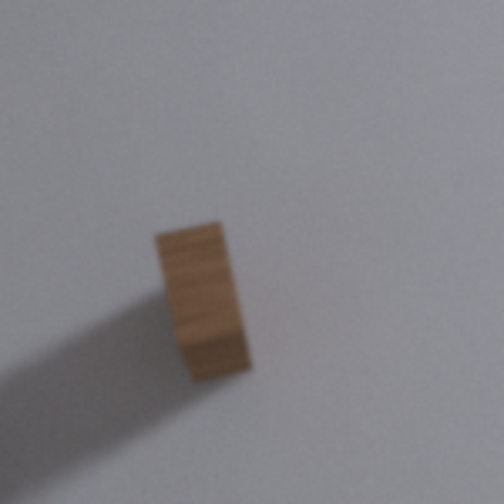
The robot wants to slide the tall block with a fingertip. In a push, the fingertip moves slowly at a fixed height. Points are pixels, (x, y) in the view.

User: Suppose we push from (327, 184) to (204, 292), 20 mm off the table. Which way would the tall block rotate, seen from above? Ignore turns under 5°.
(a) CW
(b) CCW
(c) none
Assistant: b
